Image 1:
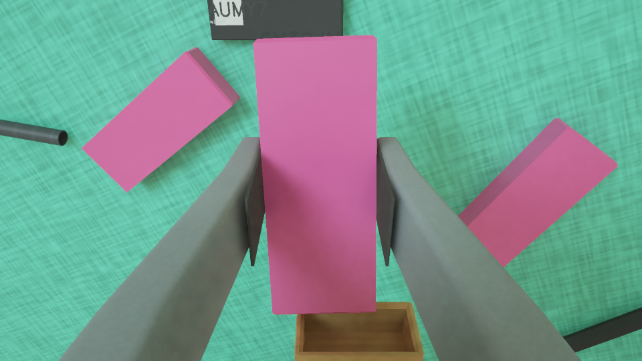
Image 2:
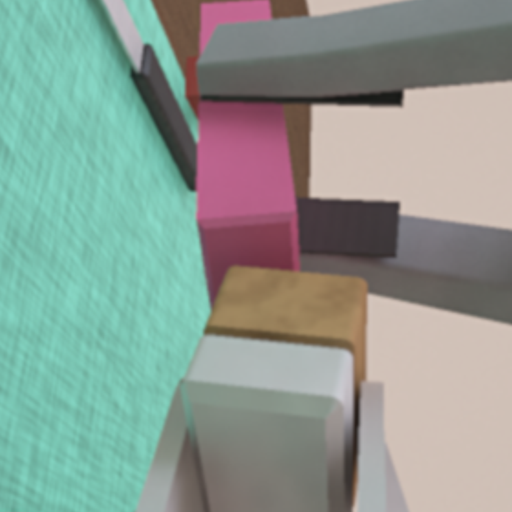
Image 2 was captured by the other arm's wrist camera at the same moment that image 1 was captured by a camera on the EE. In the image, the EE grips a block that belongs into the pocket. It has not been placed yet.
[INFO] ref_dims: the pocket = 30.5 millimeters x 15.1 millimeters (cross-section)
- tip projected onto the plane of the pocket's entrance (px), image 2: (251, 309)
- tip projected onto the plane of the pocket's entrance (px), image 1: (324, 307)
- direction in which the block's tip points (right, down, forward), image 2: [0.09, 0.65, -0.76]
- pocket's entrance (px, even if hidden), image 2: (301, 361)
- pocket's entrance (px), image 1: (357, 326)
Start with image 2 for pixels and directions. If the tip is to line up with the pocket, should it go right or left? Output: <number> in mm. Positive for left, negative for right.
-9
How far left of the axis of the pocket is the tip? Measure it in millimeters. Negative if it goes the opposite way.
9
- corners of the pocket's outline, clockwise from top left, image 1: (304, 306), (406, 306), (415, 349), (302, 349)
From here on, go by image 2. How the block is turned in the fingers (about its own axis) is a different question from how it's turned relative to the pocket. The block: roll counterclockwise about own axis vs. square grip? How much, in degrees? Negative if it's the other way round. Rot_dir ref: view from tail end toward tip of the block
0
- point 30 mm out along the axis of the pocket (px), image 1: (362, 245)
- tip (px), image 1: (324, 302)
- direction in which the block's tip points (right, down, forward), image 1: [0.03, 0.96, 0.29]
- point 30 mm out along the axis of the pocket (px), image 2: (333, 242)
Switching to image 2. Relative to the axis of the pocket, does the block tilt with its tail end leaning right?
no
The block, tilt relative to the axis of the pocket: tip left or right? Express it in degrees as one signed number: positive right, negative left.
15
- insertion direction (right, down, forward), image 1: [0.00, 0.85, 0.53]
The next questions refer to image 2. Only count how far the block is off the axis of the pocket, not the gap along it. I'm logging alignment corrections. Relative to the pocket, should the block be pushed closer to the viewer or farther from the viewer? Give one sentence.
It should be pushed farther from the viewer.
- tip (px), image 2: (255, 299)
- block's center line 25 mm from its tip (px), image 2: (249, 199)
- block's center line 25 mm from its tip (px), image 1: (321, 223)
